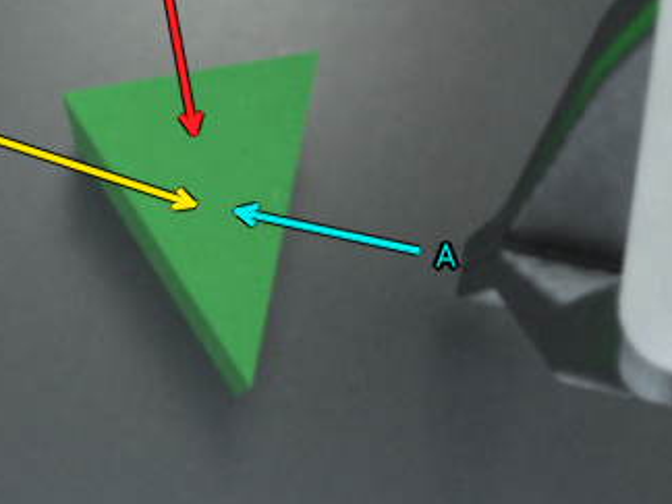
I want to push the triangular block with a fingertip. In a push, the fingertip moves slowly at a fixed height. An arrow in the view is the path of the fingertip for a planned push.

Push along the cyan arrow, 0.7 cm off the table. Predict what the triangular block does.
It slides along with almost no turn.
